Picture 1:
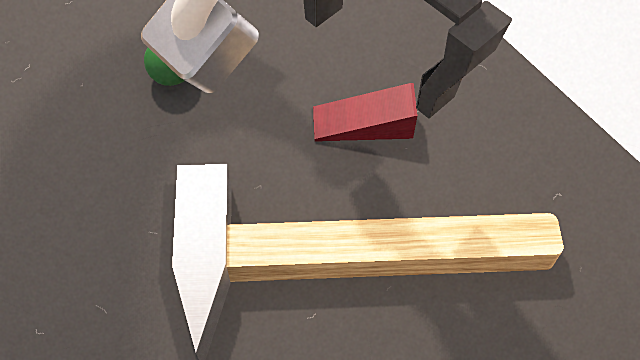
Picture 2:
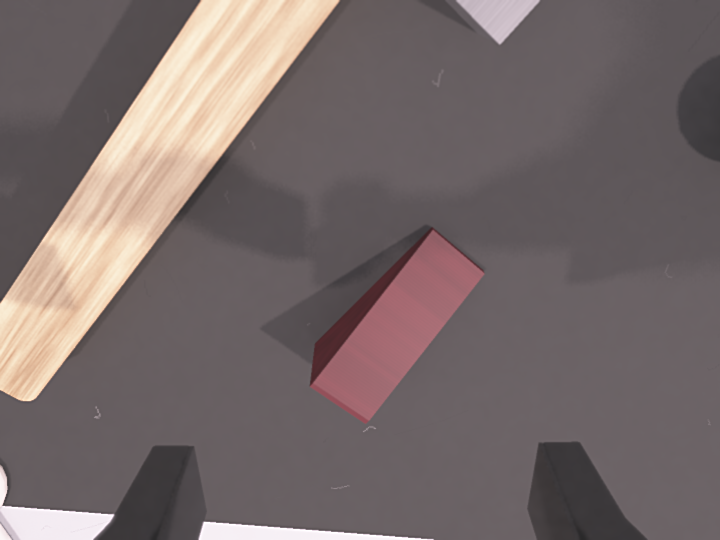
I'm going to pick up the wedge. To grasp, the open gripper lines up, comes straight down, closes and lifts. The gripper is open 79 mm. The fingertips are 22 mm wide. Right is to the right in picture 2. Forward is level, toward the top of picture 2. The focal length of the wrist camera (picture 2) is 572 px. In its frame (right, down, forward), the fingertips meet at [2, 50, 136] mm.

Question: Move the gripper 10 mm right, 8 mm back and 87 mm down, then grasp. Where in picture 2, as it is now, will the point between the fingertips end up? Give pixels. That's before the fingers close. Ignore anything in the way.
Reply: [389, 315]

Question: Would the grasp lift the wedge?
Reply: Yes
